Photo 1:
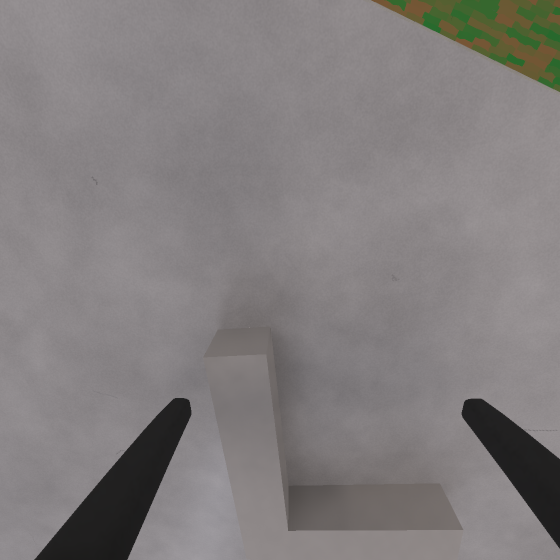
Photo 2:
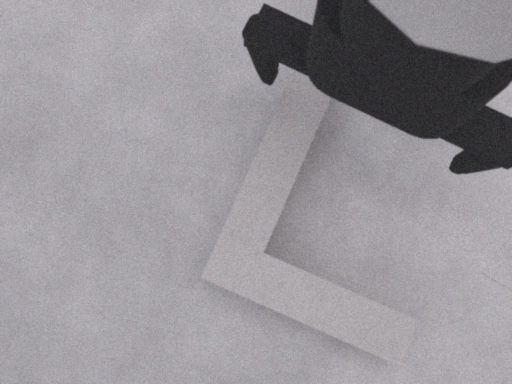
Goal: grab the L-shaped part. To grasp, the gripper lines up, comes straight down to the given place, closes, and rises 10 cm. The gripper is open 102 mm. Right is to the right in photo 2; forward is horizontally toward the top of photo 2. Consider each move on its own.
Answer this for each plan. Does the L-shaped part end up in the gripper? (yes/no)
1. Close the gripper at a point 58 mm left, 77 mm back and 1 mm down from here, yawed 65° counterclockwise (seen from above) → no
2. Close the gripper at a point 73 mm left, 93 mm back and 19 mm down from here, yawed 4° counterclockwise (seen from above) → no
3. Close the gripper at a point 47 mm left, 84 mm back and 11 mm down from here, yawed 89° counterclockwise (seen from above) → yes
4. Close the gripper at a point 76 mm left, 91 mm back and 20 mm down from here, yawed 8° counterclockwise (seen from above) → no
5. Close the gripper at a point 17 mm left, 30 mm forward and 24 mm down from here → yes
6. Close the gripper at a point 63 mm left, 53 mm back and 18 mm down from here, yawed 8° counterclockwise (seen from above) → yes
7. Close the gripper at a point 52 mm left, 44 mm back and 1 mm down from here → no
